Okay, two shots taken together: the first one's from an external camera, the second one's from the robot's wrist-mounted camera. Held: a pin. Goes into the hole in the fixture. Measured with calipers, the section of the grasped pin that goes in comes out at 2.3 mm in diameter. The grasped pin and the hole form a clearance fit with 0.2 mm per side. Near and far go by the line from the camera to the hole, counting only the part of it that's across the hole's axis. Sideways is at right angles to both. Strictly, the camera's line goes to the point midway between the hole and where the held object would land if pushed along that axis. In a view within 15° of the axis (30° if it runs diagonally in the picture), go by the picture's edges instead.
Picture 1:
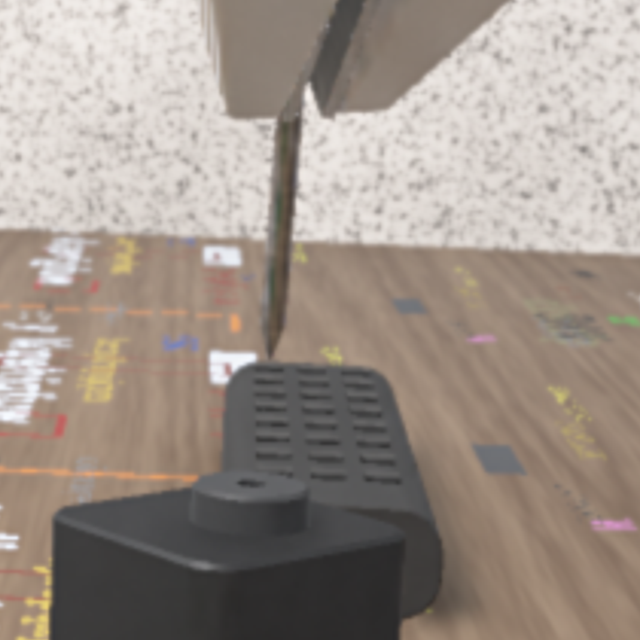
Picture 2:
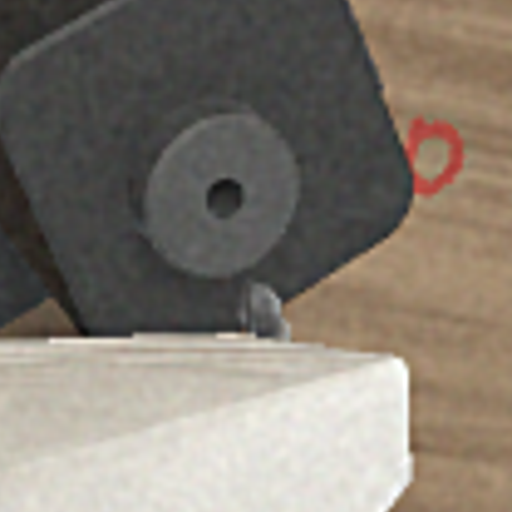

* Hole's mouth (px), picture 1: [251, 483]
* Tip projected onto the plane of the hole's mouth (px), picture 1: [263, 492]
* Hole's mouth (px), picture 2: [225, 198]
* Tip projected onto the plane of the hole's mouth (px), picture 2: [177, 206]
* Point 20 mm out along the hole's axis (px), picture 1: [260, 262]
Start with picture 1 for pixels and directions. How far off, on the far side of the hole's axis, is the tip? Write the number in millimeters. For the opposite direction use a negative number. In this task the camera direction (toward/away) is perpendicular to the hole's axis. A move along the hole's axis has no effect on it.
-3.0
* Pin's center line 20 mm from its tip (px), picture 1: [287, 145]
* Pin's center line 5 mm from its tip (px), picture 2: [261, 315]
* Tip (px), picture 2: [248, 282]
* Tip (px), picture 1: [269, 359]
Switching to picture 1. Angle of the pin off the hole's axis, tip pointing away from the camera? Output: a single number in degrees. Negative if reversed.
14
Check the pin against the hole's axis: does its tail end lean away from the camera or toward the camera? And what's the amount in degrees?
Toward, 14°
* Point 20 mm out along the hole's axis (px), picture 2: [357, 329]
